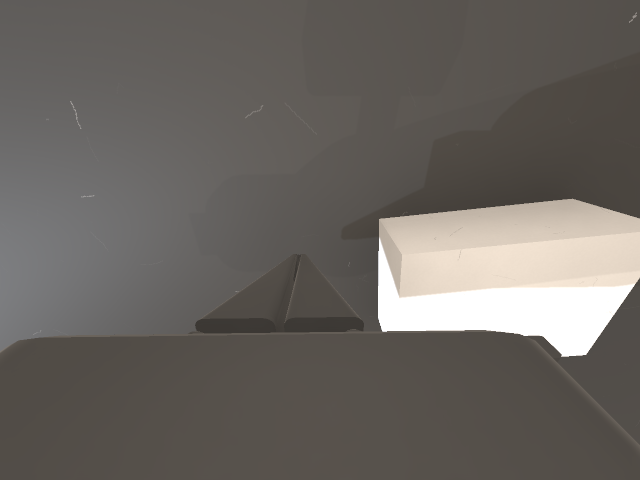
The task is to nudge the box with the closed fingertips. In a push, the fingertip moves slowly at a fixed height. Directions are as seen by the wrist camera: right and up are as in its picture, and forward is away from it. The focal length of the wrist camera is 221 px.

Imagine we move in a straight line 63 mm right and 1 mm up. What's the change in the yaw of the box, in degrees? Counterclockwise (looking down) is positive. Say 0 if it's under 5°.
-10

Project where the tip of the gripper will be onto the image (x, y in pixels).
(428, 256)

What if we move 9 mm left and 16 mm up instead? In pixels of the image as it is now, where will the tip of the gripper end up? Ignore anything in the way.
(281, 227)

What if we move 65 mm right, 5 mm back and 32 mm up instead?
(437, 193)

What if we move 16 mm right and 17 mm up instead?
(333, 224)

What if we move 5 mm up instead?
(299, 249)
